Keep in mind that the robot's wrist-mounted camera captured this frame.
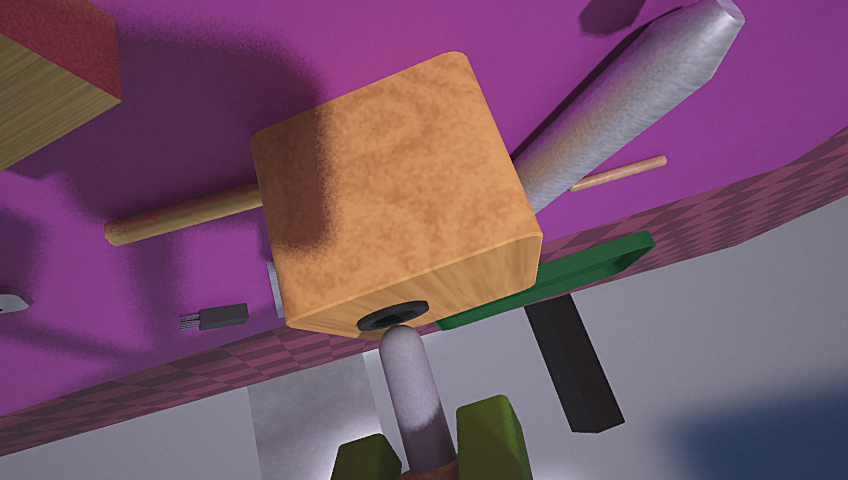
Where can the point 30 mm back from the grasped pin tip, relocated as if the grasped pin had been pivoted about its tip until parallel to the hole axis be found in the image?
x=427, y=442
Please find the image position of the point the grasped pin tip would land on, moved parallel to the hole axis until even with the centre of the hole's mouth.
x=392, y=318
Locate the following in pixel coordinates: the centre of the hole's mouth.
x=394, y=319
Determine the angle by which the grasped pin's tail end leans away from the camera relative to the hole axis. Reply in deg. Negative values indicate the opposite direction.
0.0
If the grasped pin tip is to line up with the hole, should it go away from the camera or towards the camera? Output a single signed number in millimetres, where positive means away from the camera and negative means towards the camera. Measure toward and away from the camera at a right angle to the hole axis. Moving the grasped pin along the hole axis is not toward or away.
1.2
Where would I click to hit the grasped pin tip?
x=394, y=326
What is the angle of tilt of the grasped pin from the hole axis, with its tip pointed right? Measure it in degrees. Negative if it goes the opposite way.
0.0
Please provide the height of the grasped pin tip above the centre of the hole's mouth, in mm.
2.1 mm
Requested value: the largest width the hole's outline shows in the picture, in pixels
45 px
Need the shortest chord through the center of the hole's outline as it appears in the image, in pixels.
8 px
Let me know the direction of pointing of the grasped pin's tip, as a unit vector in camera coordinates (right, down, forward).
[-0.29, -0.90, 0.33]
